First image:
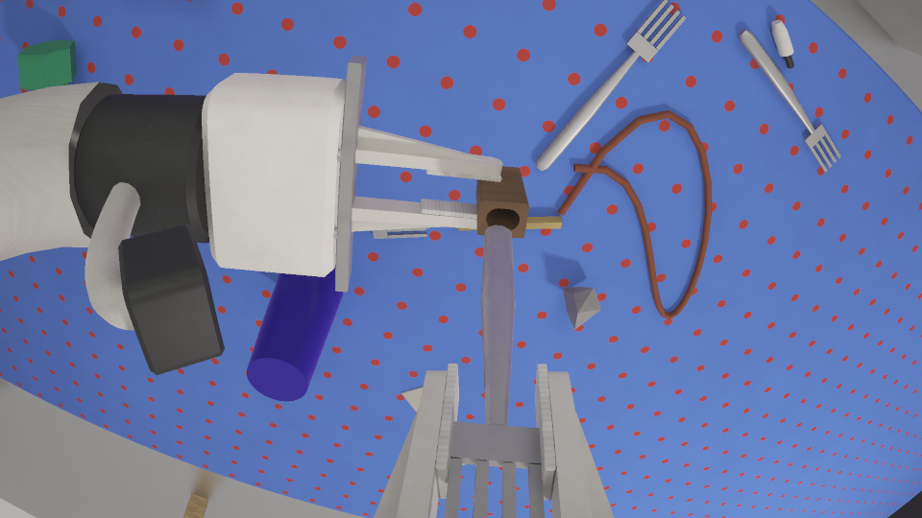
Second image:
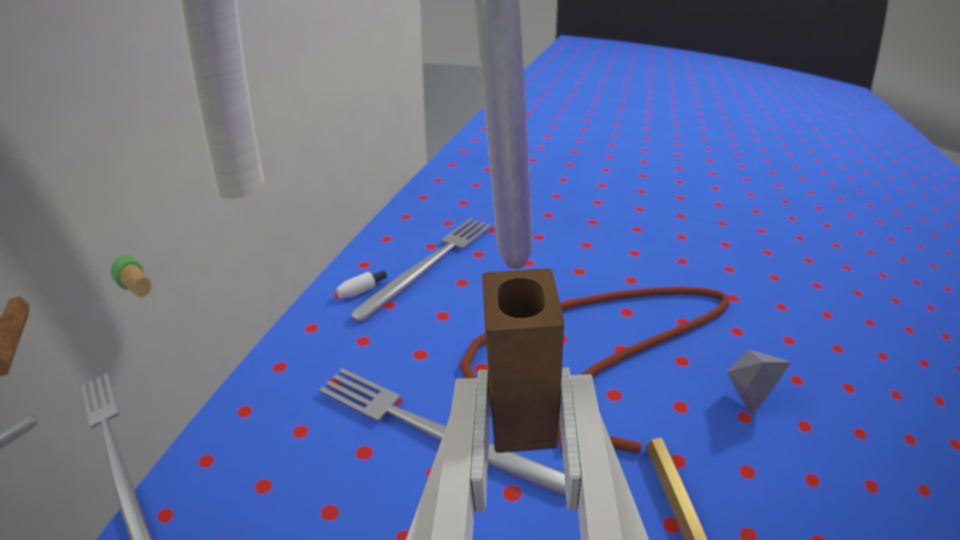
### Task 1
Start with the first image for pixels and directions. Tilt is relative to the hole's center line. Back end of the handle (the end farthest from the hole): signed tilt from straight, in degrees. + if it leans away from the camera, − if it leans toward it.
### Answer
-2°

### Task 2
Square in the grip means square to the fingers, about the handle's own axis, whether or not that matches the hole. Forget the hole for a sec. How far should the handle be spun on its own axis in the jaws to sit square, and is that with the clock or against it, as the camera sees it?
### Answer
6 degrees against the clock

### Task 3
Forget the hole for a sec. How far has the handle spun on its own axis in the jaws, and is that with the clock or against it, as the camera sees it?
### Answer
6 degrees with the clock

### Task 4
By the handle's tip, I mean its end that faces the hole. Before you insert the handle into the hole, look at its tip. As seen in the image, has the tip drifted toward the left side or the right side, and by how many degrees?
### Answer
The right side, 3 degrees

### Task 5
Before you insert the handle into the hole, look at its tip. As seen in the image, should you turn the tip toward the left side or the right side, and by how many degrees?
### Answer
The left side, 3 degrees

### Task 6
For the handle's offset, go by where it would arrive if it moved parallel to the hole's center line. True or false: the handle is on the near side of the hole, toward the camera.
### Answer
True

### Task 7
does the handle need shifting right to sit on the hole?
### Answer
yes

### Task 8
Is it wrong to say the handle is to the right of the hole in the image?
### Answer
Yes

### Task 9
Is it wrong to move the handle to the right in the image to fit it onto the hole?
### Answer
No
